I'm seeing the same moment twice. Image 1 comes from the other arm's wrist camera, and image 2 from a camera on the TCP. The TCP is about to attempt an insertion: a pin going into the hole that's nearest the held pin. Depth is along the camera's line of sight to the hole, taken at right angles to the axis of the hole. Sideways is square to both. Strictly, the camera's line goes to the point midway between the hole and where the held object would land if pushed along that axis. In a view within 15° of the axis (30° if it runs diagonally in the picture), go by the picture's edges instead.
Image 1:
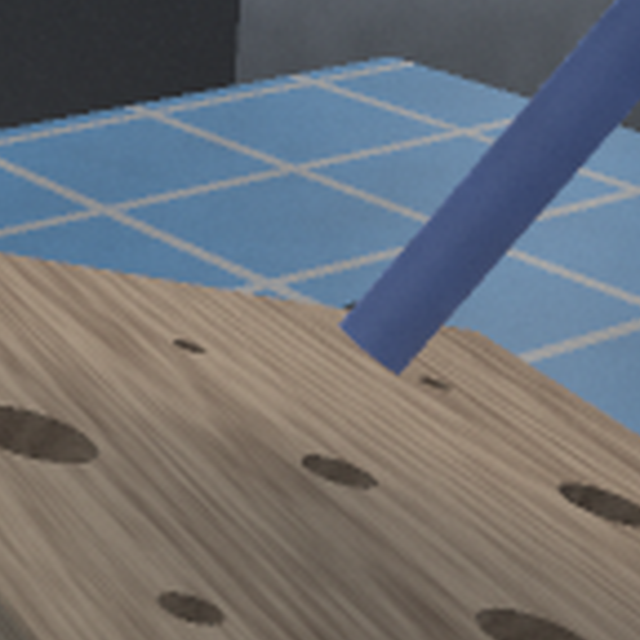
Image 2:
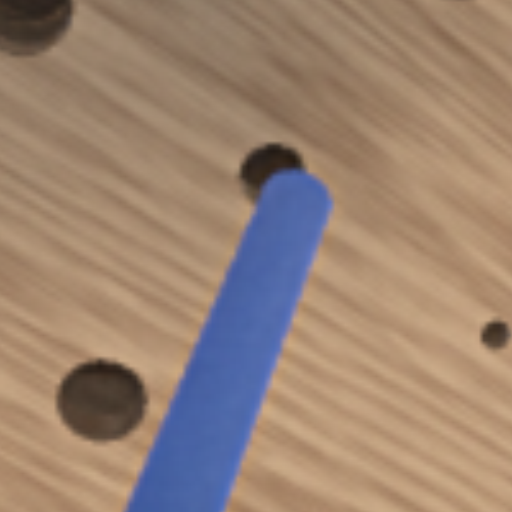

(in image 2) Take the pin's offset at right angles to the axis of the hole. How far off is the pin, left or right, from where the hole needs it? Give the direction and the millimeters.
1.4 mm right
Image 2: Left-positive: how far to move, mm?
1.4 mm
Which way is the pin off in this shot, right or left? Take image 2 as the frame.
It's off to the right.
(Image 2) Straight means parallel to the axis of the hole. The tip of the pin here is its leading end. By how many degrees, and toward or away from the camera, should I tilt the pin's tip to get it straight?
6 degrees, away from the camera.
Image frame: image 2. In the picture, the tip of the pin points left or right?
right
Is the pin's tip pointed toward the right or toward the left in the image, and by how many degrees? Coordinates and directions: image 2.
Toward the right, 21°
